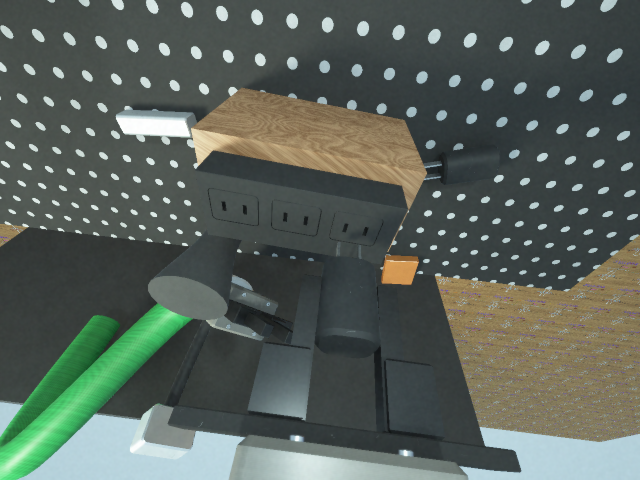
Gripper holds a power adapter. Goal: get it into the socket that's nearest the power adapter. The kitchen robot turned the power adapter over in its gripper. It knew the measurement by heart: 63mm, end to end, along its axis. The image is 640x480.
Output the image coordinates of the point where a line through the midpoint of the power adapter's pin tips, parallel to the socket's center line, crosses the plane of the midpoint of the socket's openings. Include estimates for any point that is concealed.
[348, 239]

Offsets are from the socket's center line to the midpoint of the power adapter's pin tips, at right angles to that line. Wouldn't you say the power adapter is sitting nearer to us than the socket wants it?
No

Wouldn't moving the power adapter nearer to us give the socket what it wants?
Yes

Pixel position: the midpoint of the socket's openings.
[355, 229]

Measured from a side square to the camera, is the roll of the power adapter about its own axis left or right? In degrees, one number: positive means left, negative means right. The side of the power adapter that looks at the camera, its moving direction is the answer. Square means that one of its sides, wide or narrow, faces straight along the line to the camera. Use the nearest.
-10

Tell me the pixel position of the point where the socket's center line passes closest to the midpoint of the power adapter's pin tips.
[355, 236]

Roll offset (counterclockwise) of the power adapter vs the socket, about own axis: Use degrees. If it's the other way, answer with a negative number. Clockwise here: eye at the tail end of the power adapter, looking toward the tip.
3

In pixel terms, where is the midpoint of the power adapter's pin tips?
[348, 246]

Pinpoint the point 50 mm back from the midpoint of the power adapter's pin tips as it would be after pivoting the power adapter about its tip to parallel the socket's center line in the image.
[347, 320]
